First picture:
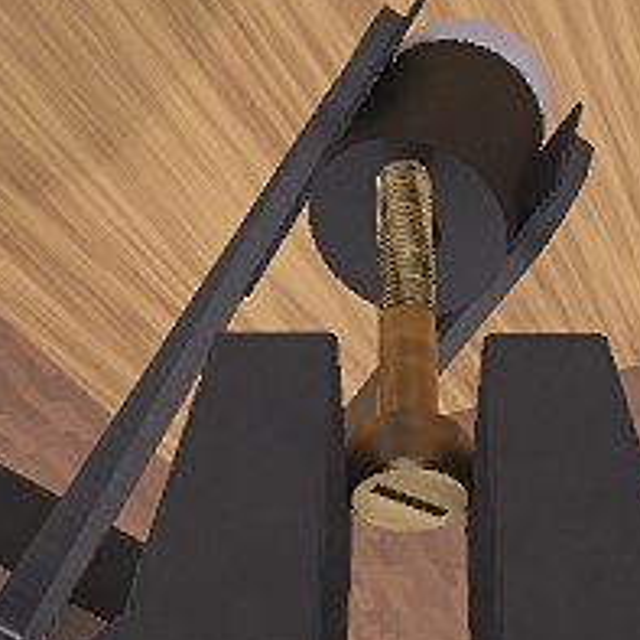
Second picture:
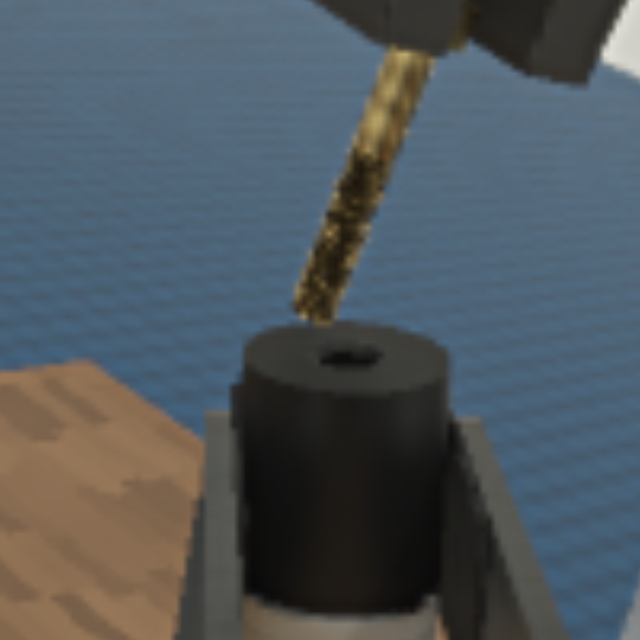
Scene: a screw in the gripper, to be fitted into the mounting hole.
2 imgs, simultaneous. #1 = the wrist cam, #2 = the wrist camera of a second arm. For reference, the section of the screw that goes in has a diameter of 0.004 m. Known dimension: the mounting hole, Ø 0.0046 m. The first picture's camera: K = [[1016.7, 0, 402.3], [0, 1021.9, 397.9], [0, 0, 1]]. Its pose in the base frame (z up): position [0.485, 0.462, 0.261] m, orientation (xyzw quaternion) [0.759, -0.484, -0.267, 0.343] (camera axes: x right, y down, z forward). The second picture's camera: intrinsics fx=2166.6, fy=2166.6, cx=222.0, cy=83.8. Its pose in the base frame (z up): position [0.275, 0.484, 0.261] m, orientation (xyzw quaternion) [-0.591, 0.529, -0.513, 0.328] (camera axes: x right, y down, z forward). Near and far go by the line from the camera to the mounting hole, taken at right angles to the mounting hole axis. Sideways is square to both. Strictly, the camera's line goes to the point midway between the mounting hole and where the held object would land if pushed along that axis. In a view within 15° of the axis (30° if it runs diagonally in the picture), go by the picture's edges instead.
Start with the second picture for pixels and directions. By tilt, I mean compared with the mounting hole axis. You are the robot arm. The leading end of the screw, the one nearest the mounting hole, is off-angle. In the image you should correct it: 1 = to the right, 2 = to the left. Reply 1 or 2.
1

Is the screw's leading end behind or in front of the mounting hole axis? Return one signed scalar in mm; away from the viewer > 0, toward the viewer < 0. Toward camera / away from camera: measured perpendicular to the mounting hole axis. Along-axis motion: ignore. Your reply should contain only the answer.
5

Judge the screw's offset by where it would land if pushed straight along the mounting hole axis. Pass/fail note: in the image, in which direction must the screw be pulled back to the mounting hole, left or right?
Right
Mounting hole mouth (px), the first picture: (406, 232)
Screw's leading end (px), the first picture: (404, 179)
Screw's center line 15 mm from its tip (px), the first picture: (406, 327)
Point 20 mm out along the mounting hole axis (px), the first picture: (331, 395)
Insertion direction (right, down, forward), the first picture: [0.25, -0.66, 0.71]
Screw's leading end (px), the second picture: (311, 314)
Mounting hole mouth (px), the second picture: (347, 355)
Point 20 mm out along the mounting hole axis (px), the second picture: (358, 109)
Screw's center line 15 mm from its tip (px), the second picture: (376, 146)
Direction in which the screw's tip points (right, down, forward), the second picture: [-0.34, 0.92, 0.22]
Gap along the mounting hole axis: 2 mm
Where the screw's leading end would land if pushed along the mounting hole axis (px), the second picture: (310, 332)
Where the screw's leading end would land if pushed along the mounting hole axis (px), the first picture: (409, 169)

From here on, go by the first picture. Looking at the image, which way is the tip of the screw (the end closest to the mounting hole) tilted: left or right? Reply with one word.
left
